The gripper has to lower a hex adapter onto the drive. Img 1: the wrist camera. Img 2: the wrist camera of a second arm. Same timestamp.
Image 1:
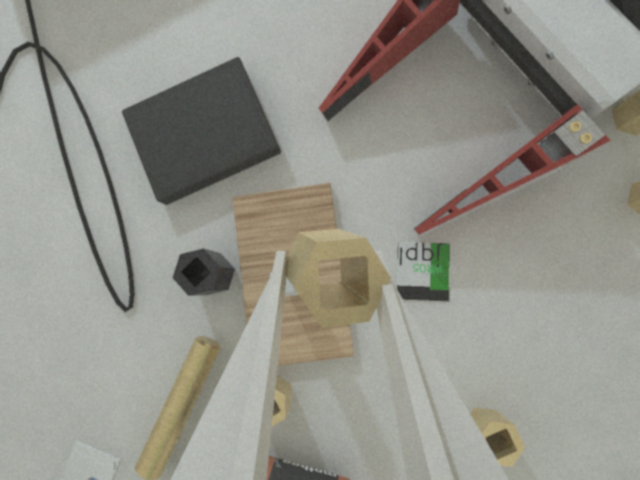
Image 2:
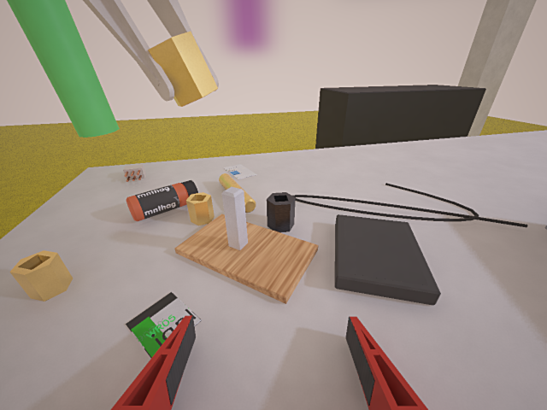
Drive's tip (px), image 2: (232, 190)

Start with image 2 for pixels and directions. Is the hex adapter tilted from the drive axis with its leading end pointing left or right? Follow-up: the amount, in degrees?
21 degrees right
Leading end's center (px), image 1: (320, 265)

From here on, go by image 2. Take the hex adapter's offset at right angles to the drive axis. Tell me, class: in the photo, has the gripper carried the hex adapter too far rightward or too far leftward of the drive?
It has carried it too far leftward.

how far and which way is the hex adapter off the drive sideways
14.3 mm left
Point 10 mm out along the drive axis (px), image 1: (279, 283)
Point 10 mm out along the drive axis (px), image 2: (231, 178)
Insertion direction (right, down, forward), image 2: [0.01, 0.86, 0.50]

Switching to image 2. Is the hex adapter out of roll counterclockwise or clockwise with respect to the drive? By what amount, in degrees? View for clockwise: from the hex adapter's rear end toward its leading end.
3 degrees clockwise
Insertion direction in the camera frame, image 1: [0.07, 0.08, 0.99]

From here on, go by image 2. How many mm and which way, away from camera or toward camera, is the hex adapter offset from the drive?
18.5 mm toward the camera.

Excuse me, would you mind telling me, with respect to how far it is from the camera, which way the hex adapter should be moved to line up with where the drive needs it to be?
Farther from the camera
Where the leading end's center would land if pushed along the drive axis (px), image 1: (329, 273)
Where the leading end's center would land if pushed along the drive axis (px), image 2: (214, 203)
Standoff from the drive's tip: 68.0 mm
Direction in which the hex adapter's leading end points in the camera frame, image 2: [0.36, 0.76, 0.55]
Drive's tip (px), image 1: (283, 283)
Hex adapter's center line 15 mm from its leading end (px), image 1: (332, 274)
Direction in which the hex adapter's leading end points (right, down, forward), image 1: [-0.21, -0.15, 0.97]
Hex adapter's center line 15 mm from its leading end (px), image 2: (182, 68)
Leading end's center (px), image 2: (197, 97)
